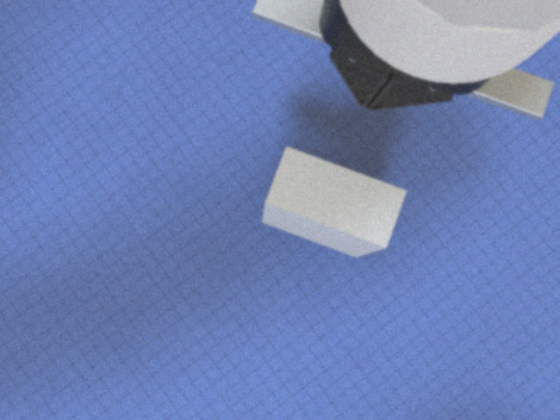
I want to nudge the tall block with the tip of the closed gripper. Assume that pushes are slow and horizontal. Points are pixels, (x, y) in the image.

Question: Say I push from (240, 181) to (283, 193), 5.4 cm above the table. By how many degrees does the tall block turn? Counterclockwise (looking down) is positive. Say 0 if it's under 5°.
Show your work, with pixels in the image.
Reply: In the image, it goes mostly right.
The center of mass is at (325, 208).
The push's line passes through the center of mass.
Pushing right, through the center of mass, slides it with almost no turn.
Answer: 0
